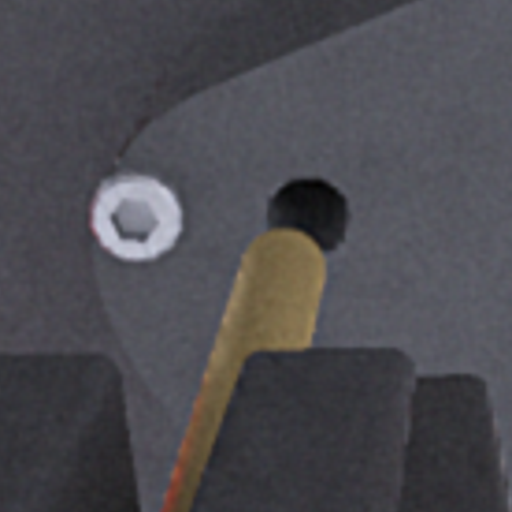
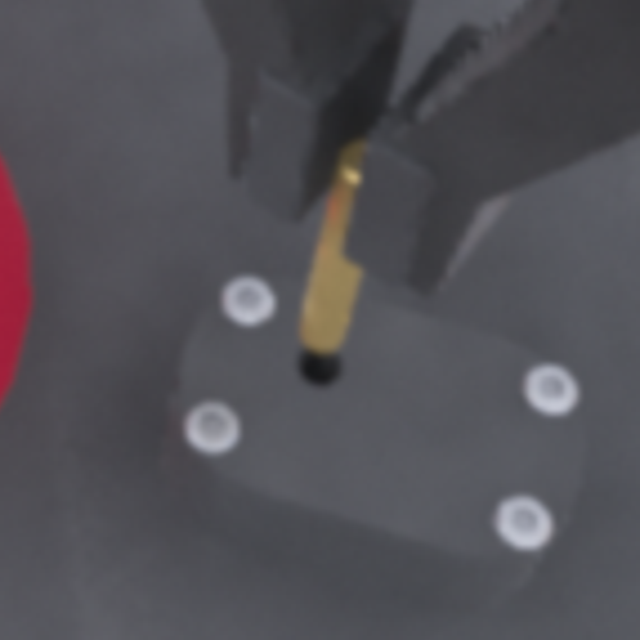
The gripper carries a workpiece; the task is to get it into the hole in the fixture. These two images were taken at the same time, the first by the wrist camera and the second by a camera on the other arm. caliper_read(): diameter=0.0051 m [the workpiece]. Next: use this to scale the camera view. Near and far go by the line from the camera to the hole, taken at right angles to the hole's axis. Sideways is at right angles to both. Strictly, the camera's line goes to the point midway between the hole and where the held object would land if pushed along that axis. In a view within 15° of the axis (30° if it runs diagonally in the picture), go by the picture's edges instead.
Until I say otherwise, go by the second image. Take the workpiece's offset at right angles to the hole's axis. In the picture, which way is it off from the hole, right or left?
left

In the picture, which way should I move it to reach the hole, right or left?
right

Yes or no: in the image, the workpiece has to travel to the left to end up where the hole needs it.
No

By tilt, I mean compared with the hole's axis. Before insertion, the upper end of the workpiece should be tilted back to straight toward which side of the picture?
Right

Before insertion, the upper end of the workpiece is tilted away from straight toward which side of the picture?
Left
